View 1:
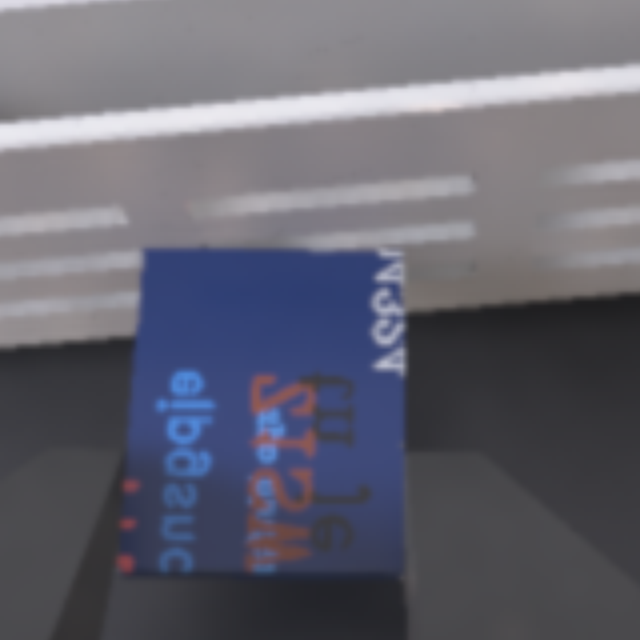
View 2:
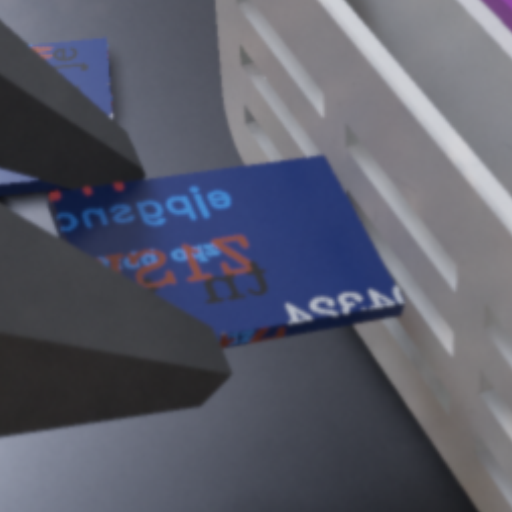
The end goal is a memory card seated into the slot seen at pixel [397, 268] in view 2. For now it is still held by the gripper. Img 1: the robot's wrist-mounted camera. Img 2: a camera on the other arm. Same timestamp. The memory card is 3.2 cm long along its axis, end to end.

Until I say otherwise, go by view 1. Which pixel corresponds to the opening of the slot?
[338, 240]
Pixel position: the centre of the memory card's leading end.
[273, 253]
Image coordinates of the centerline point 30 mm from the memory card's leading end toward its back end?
[262, 553]
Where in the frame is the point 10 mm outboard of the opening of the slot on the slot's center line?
[345, 339]
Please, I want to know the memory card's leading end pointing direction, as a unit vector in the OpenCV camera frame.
[0.01, -0.90, 0.44]
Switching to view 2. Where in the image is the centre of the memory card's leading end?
[362, 231]
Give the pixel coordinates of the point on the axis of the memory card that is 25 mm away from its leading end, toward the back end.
[142, 267]
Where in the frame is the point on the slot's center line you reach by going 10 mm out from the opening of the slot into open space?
[312, 297]
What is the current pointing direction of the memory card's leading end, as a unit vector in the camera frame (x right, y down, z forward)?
[0.92, -0.16, 0.36]
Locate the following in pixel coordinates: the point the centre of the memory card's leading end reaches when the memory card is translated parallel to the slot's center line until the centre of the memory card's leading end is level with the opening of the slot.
[372, 228]
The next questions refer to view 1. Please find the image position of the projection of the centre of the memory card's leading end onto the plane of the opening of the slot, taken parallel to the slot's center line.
[272, 242]
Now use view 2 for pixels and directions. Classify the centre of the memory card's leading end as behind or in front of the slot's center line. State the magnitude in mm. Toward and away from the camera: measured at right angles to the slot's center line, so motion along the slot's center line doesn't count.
Behind, 4 mm
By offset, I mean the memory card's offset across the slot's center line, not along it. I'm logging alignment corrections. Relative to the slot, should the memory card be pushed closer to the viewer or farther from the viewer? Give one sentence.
It should be pushed closer to the viewer.
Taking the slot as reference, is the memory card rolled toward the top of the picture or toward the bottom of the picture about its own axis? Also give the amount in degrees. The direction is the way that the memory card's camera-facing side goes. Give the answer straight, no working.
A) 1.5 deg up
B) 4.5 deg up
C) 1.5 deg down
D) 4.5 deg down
D
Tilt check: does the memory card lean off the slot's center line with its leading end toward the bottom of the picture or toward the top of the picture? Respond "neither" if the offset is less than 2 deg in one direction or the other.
Down
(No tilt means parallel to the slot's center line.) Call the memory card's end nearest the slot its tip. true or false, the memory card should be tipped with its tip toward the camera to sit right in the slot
true
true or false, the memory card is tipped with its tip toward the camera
false
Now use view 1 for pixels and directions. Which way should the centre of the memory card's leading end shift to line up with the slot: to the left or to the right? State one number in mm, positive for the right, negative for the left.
+6
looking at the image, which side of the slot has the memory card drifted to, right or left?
left
